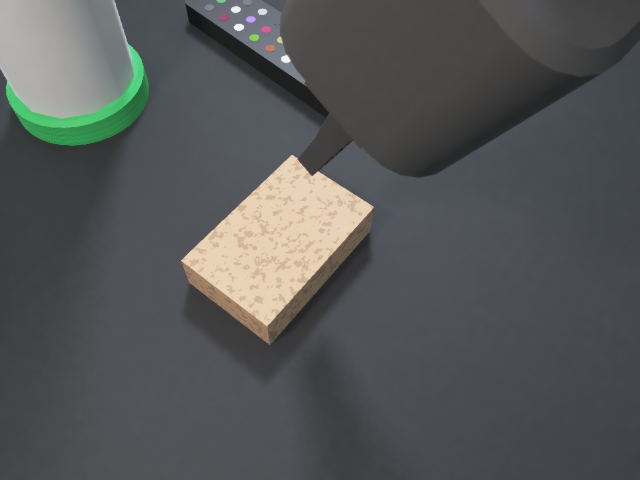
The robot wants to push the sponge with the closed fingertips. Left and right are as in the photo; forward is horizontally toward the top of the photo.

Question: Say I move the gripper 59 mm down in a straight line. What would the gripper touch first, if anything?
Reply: The sponge
